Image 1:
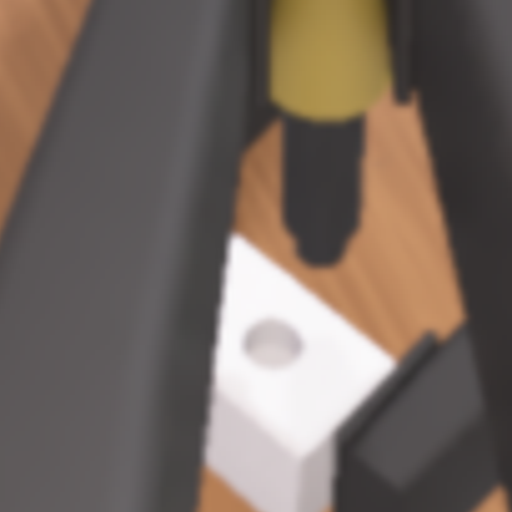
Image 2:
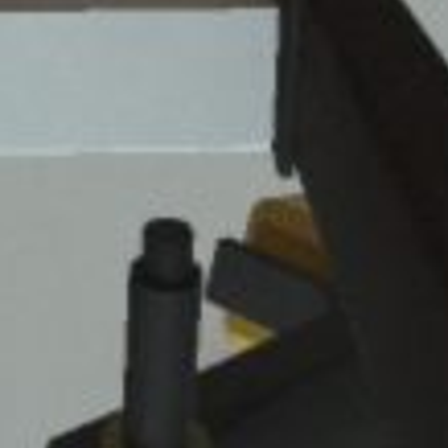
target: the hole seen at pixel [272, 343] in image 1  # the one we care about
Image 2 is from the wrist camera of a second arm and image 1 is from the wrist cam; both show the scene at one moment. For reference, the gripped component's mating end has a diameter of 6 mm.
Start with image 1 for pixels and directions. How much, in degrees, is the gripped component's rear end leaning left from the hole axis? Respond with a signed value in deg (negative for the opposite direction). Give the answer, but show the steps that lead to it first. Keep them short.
Leading end at (320, 247)
30 mm back along its center line: (326, 61)
If it were straight, that would be at (338, 62)
The difference has a component of 11.6 px left
At about 10.14 px/mm, that's 11.6 / 10.14 = 1.1 mm
Its rear end leans asin(1.1 / 30) = 2° that way, so its leading end points right
So: +2

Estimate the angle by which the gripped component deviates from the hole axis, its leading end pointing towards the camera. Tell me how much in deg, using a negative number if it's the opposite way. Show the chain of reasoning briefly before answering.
Leading end at (320, 247)
30 mm back along its center line: (326, 61)
If it were straight, that would be at (338, 62)
The difference has a component of 0.8 px closer to the camera
At about 7.72 px/mm, that's 0.8 / 7.72 = 0.1 mm
Its rear end leans asin(0.1 / 30) = 0° that way
So: 0

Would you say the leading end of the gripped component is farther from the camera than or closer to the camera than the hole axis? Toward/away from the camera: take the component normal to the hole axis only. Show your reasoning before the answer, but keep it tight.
Image 1: leading end at (320, 247), hole at (272, 343)
Image 2: leading end at (168, 229), hole at (166, 124)
Let g be the gap along the axis, d the offset away from image 1's camera, and s the offset to the right in image 1
s ≈ 4.3 mm
In image 1 it looks 10.3 mm out along the axis: 0.56 g + 0.83 d - 0.01 s = 10.3
In image 2 it looks 12.0 mm out along the axis: 0.9 g + 0.36 d + 0.23 s = 12.0
Solving: g = 9.9 mm, d = 5.8 mm
So: farther

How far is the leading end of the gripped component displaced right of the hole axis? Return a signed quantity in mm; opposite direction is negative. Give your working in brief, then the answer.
Leading end at (320, 247), hole at (272, 343)
Gap along the axis ≈ 9.8 mm
Pushed straight in, it lands at (315, 301)
Its miss has a component of 39.1 px right
Scale that way ≈ 9.04 px/mm
Offset = 39.1 / 9.04 = 4.3 mm
So: +4.3

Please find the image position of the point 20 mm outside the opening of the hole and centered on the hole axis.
(280, 231)

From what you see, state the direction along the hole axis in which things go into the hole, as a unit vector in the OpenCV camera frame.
[-0.04, 0.75, 0.66]

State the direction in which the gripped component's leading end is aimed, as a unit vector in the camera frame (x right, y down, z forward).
[0.00, 0.75, 0.66]

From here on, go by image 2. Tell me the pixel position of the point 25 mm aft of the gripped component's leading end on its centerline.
(157, 411)

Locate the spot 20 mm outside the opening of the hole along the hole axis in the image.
(162, 274)

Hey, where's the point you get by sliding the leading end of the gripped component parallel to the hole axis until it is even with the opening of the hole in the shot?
(170, 152)
